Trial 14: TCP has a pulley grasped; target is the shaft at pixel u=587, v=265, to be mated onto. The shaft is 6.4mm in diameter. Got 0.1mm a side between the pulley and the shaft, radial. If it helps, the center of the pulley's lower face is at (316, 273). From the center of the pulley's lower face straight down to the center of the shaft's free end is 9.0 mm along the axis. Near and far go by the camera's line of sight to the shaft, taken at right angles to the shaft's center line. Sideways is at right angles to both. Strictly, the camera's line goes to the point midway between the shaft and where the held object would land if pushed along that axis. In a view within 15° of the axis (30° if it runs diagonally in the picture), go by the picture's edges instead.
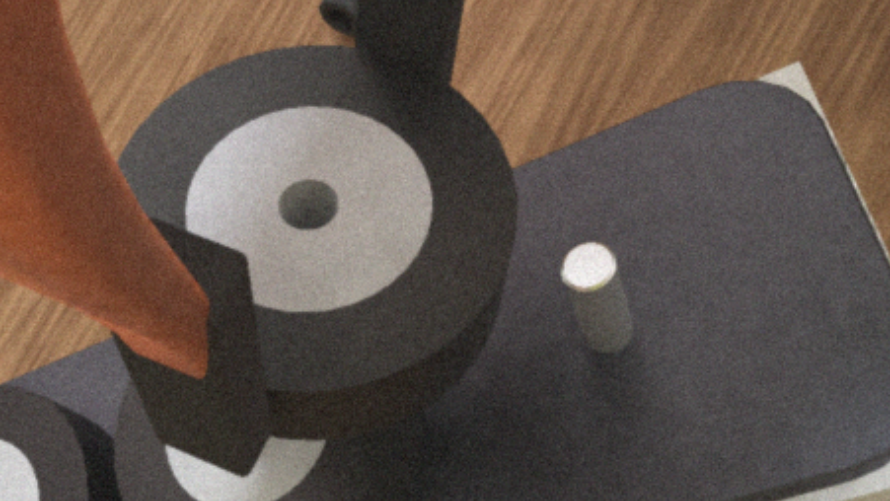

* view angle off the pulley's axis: 34 degrees
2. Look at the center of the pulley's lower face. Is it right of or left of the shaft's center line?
left
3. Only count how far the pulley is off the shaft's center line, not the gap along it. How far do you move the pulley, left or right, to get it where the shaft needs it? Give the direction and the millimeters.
27.6 mm right
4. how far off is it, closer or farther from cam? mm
farther, 14.4 mm
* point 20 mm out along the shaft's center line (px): (557, 171)
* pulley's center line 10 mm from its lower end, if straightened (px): (279, 233)
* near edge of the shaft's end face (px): (599, 282)
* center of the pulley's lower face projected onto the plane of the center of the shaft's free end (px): (344, 304)
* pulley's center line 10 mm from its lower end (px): (310, 223)
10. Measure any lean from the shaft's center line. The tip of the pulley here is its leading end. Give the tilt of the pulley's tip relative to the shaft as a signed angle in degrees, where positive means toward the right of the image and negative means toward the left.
-21°
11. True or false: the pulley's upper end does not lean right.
false
